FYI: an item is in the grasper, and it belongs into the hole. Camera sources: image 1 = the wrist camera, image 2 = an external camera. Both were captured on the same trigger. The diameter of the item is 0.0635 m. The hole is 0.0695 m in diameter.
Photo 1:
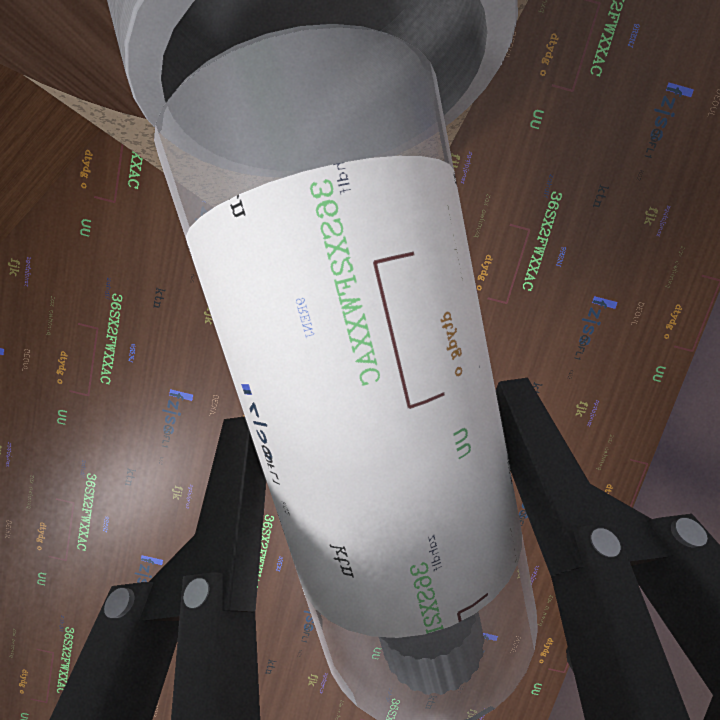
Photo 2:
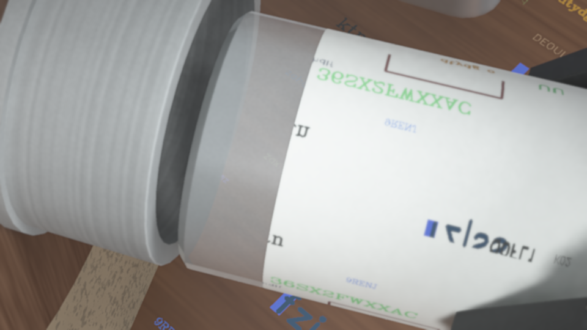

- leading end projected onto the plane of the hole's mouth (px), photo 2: (198, 134)
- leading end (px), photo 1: (300, 130)
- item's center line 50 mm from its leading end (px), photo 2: (417, 188)
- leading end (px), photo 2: (214, 138)
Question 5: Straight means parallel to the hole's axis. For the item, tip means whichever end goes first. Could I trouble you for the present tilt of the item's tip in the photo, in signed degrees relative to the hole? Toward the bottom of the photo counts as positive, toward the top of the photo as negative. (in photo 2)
+2°
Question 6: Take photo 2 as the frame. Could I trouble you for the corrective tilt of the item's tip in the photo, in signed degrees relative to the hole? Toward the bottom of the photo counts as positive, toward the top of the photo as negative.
-2°
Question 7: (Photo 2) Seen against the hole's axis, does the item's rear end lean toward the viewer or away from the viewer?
away
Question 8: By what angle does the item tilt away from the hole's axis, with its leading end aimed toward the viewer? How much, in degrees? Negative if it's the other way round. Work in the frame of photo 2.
4
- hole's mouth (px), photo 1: (329, 103)
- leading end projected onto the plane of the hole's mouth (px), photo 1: (296, 111)
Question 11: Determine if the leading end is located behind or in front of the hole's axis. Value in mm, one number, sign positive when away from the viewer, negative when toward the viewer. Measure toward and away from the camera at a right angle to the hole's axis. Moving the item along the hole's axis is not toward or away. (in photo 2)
-4
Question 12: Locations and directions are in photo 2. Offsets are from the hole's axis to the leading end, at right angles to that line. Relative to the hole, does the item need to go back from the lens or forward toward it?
Back from the lens, 4 mm.
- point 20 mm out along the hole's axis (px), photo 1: (345, 192)
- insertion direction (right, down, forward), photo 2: [-0.95, -0.27, 0.14]
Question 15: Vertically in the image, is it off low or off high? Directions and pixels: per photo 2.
Low
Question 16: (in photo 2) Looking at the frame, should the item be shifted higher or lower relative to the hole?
Higher
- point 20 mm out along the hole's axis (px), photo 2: (286, 130)
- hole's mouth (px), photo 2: (209, 108)
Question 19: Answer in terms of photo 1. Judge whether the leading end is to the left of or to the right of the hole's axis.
left
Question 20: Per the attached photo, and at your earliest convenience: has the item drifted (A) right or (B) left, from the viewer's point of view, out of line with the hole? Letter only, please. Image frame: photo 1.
B
